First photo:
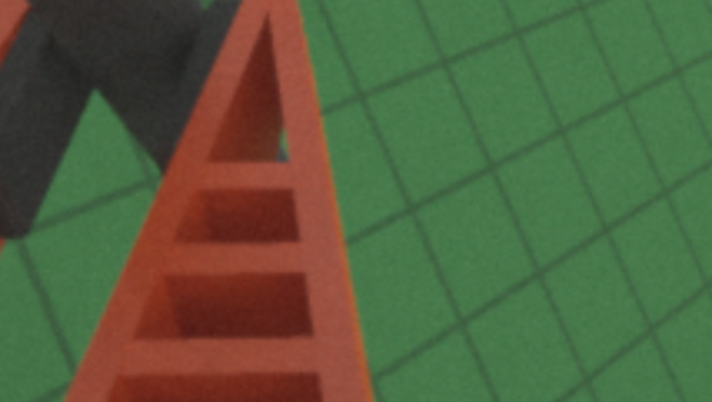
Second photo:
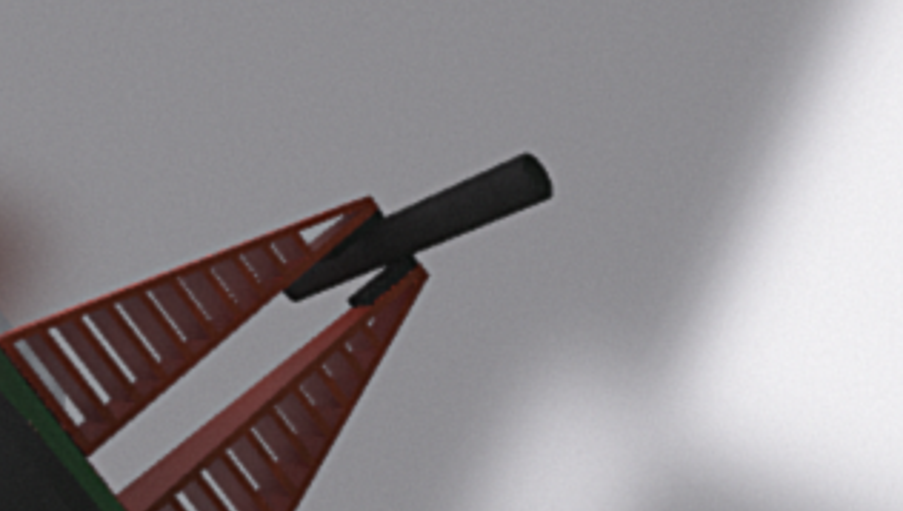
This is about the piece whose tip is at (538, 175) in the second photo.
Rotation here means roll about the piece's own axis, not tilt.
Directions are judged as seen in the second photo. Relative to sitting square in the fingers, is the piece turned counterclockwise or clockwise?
clockwise

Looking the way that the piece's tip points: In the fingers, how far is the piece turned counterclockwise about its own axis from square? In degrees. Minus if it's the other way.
+7.9

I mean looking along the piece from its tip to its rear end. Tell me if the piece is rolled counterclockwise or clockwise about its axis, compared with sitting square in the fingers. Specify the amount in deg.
clockwise, 7.9 degrees

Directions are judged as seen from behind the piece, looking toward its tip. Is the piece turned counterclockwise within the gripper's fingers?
yes
